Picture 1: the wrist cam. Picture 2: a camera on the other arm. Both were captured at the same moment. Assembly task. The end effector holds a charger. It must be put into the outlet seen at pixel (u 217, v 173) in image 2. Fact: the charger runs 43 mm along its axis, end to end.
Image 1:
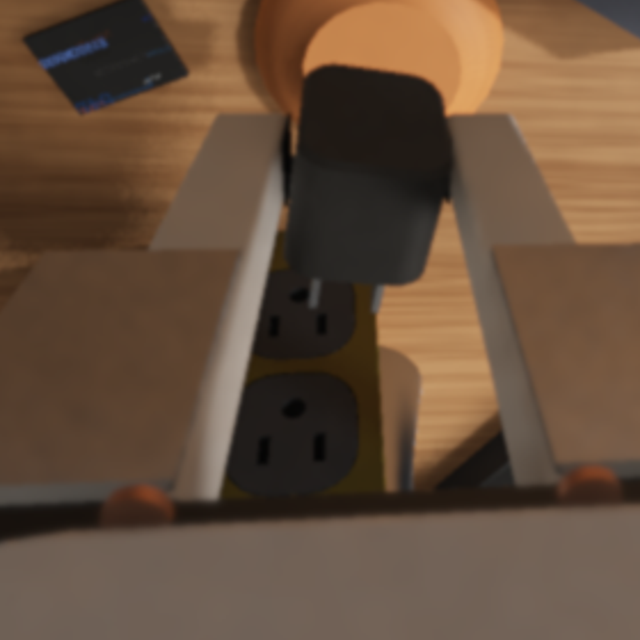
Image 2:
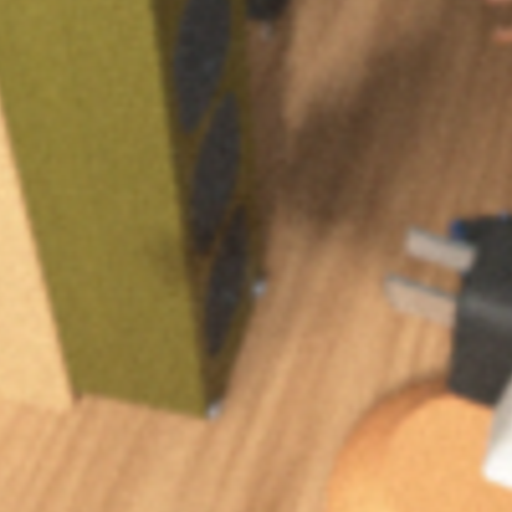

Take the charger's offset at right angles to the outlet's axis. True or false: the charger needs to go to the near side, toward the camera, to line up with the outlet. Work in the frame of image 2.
False
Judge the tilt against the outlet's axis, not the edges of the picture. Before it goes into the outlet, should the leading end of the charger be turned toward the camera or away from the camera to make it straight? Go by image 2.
toward
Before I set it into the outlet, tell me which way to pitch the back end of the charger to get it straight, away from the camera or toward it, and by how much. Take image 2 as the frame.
Away from the camera by 6°
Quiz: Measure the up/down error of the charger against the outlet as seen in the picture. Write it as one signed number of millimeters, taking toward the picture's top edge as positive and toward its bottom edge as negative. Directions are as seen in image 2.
-14.3 mm
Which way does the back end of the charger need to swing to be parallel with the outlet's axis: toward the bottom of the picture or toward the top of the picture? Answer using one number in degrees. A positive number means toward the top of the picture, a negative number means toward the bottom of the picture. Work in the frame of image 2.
7
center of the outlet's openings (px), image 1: [292, 429]
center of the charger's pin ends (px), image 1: [344, 281]
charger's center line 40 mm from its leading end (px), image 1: [374, 125]
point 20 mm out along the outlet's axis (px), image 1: [286, 375]
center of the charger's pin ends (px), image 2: [395, 278]
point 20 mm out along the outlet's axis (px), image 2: [307, 189]
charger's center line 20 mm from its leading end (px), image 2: [489, 309]
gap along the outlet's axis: 42.3 mm
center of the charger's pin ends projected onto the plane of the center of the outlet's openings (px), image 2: [198, 240]
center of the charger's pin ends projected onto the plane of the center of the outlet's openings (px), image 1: [349, 404]
